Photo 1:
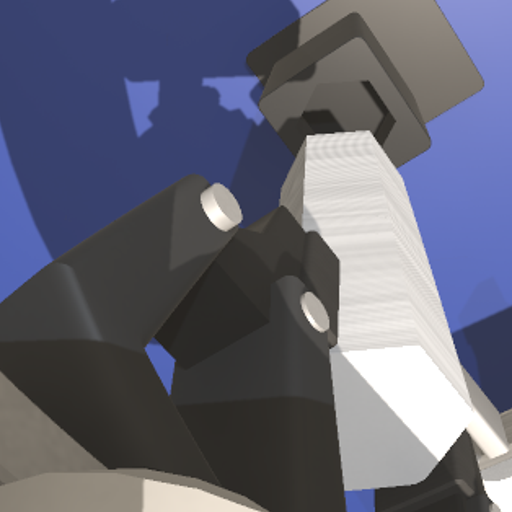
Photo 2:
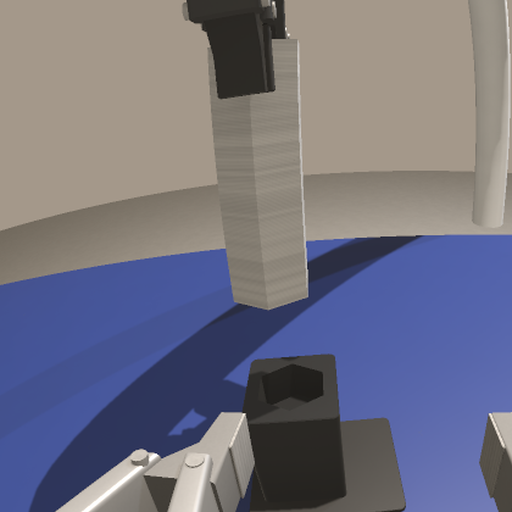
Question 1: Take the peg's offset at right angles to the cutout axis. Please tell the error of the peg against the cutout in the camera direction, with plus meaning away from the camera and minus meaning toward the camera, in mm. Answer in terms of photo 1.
+0.9 mm
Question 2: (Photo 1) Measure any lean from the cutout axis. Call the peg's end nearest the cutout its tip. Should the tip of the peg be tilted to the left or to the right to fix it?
The tip should be tilted to the right.
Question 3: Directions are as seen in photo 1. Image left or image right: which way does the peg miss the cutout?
Image left
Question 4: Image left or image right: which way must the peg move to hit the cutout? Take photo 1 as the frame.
Image right
